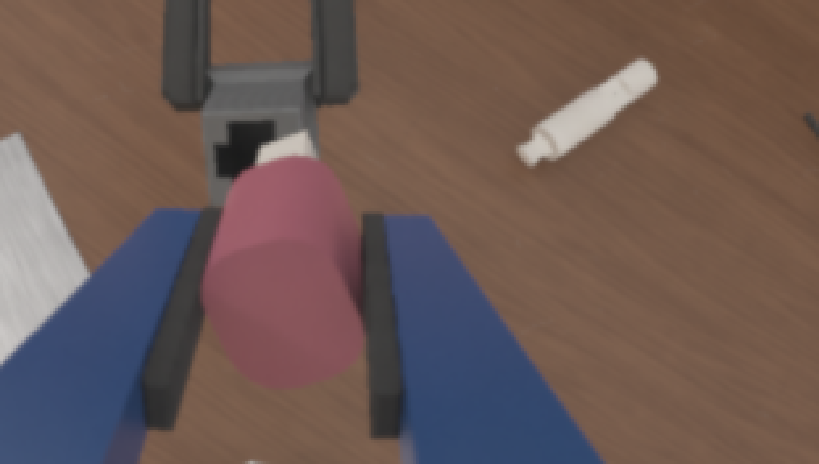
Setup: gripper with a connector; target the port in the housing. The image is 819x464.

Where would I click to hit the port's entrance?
[253, 160]
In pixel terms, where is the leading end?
[299, 175]
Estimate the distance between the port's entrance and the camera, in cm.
12.9 cm
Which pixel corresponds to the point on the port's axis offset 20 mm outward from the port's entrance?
[239, 215]
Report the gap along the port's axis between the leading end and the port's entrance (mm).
7 mm
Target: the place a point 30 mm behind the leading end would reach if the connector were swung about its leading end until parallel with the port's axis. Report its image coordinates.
[287, 278]
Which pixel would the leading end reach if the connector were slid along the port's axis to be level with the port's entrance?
[301, 157]
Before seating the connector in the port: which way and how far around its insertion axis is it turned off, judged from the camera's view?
counterclockwise 18°
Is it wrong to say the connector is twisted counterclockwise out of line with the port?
No
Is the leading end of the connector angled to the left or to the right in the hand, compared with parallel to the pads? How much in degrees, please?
0°
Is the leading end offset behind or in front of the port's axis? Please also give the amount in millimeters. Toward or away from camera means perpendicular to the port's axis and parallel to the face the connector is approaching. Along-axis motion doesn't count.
in front, 2 mm
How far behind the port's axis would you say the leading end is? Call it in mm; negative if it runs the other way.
-2
